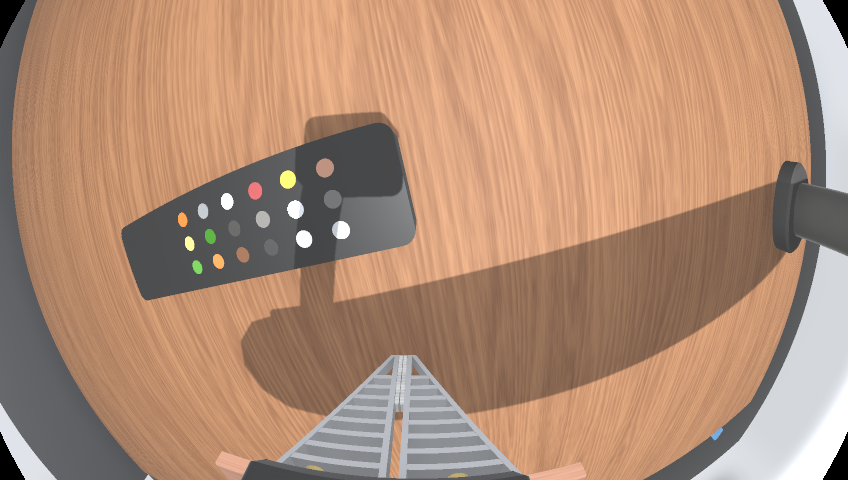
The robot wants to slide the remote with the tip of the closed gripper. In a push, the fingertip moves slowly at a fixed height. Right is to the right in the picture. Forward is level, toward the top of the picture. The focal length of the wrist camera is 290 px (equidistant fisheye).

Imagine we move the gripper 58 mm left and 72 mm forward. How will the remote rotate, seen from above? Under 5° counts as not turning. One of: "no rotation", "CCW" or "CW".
CCW
